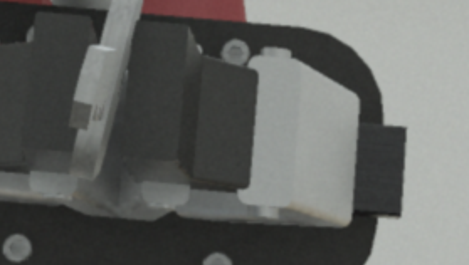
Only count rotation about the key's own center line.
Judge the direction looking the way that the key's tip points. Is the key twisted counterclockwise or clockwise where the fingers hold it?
Counterclockwise
